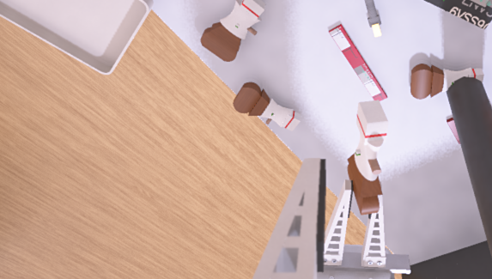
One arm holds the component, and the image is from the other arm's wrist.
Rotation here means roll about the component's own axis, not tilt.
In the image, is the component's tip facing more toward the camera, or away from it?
Toward
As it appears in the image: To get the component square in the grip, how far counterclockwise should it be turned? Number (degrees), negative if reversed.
-13
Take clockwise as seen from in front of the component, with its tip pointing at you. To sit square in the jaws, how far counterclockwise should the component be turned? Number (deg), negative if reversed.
-13
